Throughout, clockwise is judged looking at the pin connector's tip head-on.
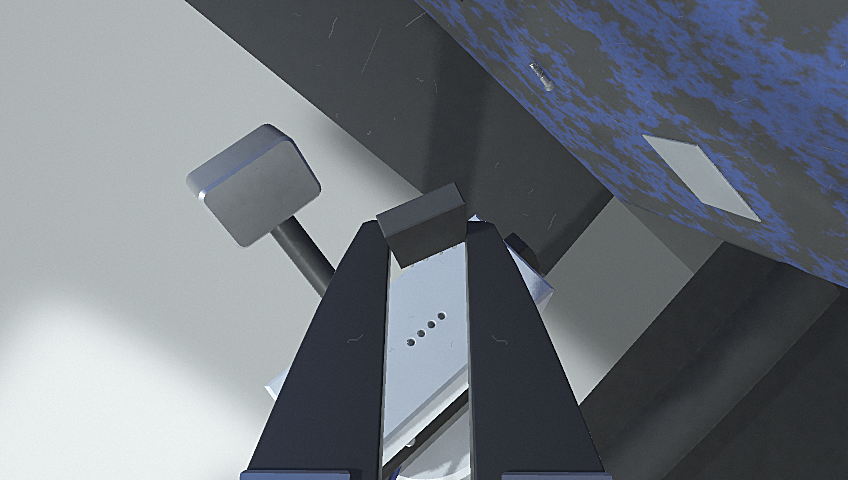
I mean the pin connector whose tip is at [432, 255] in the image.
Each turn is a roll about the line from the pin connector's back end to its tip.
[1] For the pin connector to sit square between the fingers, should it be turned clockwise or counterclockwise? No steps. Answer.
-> counterclockwise
